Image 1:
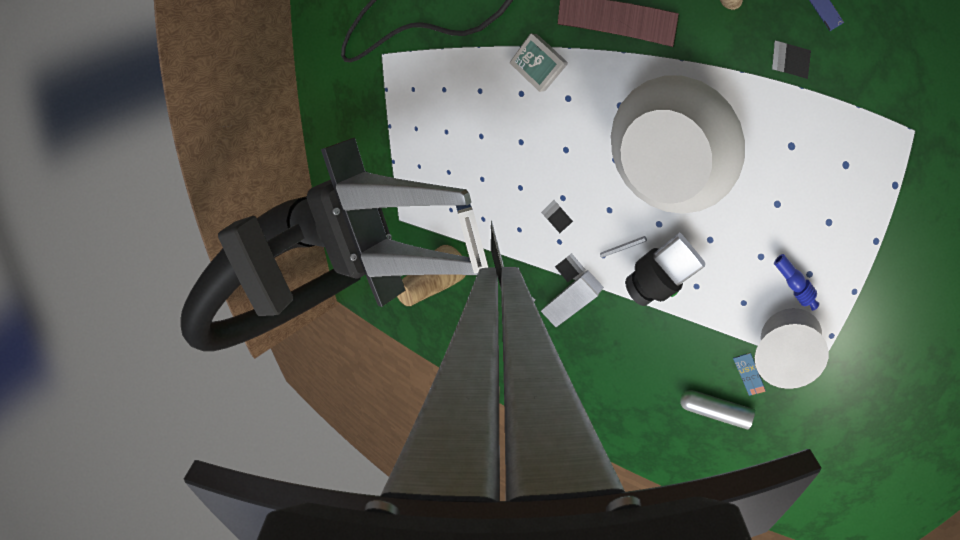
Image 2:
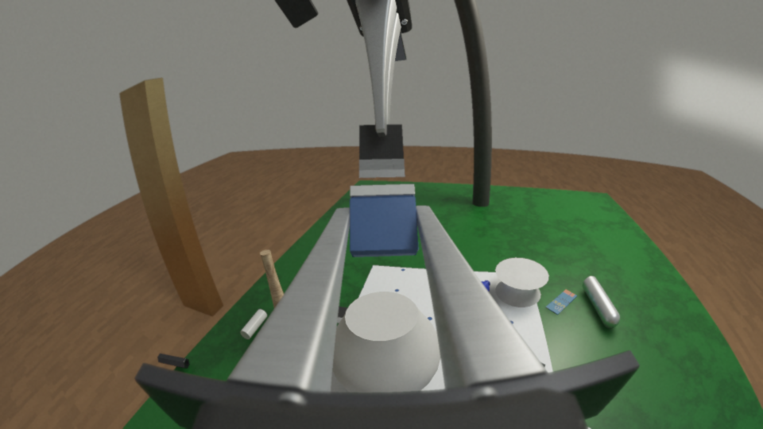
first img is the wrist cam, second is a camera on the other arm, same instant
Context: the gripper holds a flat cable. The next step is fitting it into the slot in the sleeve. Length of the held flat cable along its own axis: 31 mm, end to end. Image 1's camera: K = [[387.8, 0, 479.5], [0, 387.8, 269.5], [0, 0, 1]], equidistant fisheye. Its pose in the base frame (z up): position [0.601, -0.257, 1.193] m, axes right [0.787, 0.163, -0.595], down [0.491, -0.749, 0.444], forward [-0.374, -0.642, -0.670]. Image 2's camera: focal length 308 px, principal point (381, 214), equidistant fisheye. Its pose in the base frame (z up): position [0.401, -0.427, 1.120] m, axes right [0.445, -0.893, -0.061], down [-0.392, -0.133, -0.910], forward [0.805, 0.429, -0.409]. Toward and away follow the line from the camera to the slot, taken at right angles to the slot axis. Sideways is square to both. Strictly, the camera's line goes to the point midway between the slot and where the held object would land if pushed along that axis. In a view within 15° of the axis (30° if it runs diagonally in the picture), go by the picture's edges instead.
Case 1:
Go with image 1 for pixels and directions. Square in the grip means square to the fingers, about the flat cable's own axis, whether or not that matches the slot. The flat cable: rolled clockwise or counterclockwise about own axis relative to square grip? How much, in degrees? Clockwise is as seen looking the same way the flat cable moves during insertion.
Counterclockwise, 12°

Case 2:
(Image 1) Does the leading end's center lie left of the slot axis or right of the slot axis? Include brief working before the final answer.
Leading end at (497, 245), slot at (473, 242)
Gap along the axis ≈ 11.0 mm
Pushed straight in, it lands at (494, 237)
Its miss has a component of 20.8 px right
Scale that way ≈ 2.17 px/mm
Offset = 20.8 / 2.17 = 9.6 mm
So: Right

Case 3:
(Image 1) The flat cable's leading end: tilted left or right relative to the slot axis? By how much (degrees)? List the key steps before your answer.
Leading end at (497, 245)
30 mm back along its center line: (498, 277)
If it were straight, that would be at (511, 274)
The difference has a component of 13.0 px left
At about 2.74 px/mm, that's 13.0 / 2.74 = 4.7 mm
Its back end leans asin(4.7 / 30) = 9° that way, so its leading end points right
So: Right, 9°
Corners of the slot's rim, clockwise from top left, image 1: (464, 217), (468, 216), (481, 266), (478, 267)
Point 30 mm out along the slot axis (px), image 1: (481, 268)
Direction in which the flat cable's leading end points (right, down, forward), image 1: [0.03, -0.45, 0.89]
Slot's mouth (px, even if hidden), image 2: (382, 188)
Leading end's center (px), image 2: (382, 177)
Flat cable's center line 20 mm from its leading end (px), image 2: (381, 142)
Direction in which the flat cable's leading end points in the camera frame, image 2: [0.02, 0.98, -0.19]
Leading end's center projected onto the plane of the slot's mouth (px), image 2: (382, 196)
